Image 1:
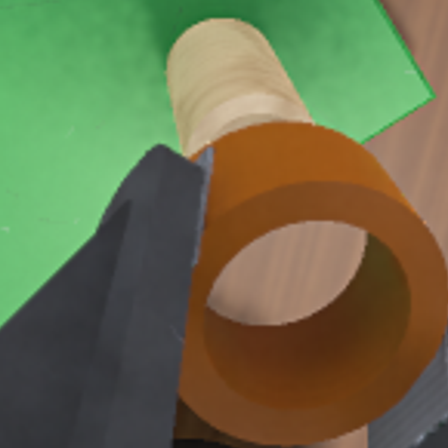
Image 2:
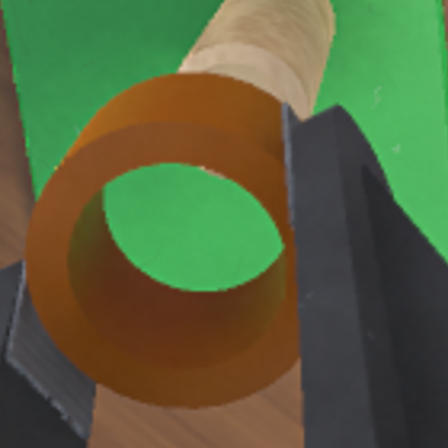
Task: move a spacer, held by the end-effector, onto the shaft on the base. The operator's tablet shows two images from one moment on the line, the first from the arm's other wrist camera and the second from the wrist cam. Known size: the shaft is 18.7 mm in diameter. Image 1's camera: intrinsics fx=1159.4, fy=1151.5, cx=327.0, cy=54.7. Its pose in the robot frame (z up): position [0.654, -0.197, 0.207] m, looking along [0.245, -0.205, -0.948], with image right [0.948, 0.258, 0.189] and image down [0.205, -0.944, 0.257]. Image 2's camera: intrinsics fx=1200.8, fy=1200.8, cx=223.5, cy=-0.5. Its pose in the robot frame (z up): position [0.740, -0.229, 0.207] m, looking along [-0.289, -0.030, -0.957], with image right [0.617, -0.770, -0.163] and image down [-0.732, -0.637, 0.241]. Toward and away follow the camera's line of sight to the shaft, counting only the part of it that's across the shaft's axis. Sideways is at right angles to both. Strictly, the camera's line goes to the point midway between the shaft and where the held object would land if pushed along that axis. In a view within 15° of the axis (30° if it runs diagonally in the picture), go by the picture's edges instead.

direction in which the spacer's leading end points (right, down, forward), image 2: [0.11, -0.22, 0.97]
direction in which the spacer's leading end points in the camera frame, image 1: [-0.24, -0.29, 0.93]
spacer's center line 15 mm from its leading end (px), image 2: (178, 260)
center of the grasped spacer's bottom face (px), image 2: (198, 201)
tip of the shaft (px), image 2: (234, 118)
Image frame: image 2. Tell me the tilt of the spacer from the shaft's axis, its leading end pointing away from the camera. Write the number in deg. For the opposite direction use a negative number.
2.8
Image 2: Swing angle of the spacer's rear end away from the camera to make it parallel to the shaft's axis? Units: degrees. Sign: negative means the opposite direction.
2.8
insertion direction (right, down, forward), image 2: [0.16, -0.24, 0.96]
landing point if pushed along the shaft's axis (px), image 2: (232, 126)
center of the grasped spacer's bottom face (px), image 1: (275, 242)
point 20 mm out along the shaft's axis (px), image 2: (206, 178)
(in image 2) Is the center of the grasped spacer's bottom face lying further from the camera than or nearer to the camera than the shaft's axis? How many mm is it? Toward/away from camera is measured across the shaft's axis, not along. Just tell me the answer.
further, 1.1 mm
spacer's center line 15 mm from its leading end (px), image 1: (305, 308)
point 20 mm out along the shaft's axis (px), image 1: (280, 225)
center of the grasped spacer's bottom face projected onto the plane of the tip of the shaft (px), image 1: (249, 168)
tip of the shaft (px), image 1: (257, 165)
